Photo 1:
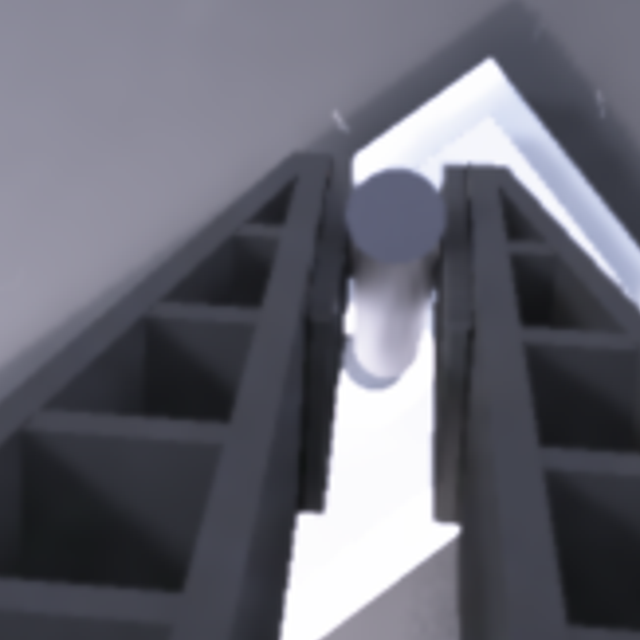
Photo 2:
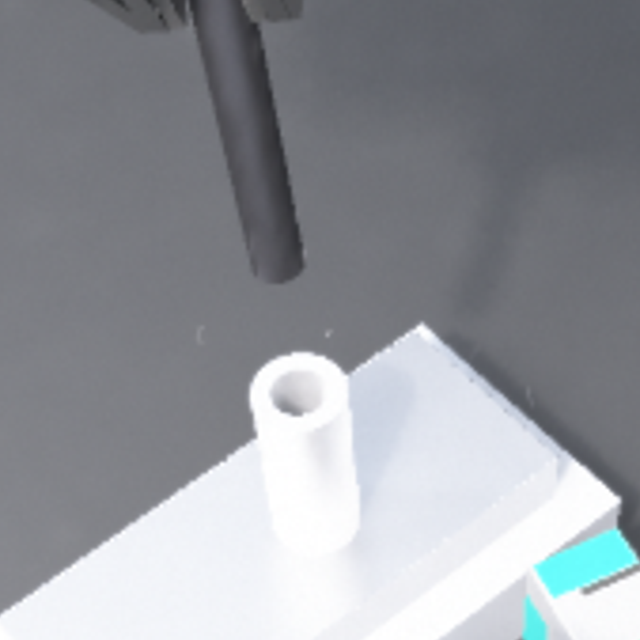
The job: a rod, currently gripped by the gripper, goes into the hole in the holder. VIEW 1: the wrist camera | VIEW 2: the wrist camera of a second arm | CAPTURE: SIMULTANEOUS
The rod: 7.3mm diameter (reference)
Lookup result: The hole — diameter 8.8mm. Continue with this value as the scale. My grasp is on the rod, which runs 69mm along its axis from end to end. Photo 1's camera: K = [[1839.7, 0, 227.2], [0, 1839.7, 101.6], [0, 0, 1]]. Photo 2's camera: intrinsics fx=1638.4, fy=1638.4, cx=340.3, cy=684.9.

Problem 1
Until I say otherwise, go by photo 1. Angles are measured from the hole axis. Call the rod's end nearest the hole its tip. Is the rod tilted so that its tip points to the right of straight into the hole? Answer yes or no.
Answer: yes
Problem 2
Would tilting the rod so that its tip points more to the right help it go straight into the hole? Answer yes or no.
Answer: no
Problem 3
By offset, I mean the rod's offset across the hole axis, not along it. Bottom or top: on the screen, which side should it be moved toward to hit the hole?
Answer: top
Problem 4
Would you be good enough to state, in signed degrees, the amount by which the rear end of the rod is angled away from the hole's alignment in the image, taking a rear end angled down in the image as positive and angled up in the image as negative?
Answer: -3°
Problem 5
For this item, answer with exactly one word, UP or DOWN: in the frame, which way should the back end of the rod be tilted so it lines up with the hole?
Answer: DOWN
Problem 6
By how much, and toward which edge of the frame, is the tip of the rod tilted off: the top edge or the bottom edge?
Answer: 3° toward the bottom edge
